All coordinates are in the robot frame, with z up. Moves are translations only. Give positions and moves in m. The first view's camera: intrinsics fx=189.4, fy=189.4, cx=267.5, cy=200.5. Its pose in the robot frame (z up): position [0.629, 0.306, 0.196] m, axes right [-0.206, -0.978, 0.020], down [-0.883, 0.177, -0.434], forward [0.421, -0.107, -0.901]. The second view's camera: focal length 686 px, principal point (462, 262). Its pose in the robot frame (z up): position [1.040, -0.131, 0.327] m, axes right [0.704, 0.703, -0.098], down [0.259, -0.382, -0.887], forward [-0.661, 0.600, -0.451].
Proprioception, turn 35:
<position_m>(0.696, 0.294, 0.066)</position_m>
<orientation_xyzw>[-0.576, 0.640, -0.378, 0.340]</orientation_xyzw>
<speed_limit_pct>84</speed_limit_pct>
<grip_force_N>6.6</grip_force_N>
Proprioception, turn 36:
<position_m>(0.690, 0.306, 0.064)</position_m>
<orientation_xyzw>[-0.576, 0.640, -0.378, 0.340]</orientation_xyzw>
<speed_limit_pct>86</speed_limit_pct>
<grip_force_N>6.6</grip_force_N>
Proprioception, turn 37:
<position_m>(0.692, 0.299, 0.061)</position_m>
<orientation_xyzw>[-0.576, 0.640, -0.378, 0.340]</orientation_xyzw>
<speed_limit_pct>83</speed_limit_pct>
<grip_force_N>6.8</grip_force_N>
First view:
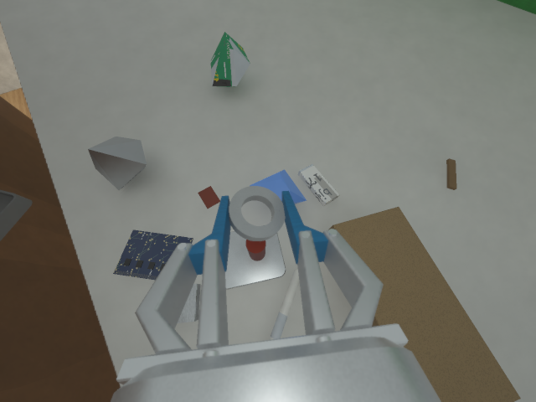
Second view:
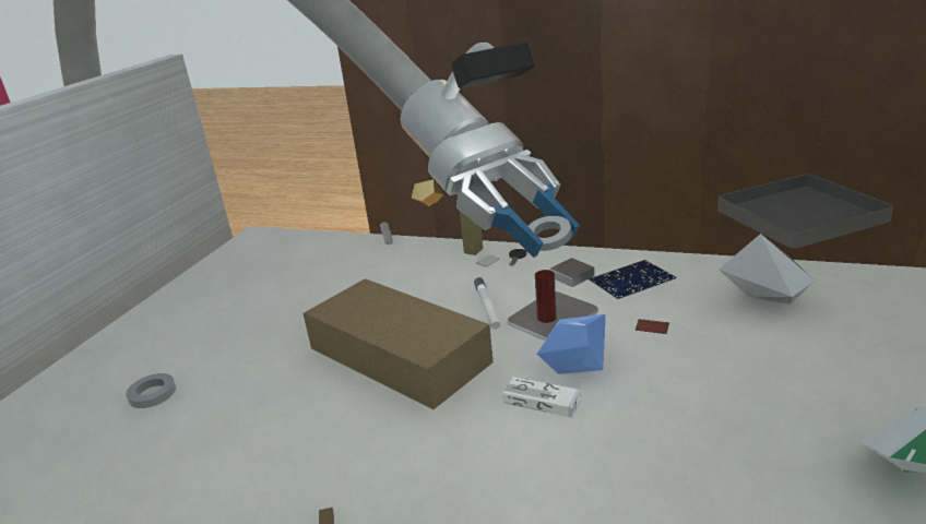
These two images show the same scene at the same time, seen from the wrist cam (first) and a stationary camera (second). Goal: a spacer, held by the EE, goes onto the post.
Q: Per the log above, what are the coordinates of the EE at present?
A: (0.692, 0.299, 0.061)
